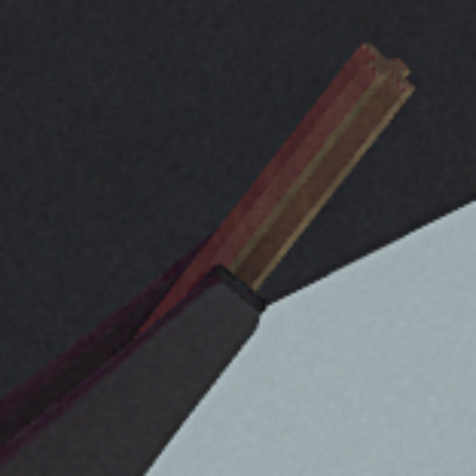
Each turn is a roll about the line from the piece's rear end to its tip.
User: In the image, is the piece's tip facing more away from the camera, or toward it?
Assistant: toward
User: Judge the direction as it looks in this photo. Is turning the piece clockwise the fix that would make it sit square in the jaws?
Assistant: no
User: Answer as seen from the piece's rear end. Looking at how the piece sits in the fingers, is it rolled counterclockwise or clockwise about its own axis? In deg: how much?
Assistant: counterclockwise, 31°
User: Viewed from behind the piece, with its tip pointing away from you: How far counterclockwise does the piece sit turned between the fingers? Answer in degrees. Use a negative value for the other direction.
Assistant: +31
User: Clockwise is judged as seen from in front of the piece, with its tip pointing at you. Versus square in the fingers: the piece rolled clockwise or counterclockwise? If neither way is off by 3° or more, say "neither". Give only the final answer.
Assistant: clockwise
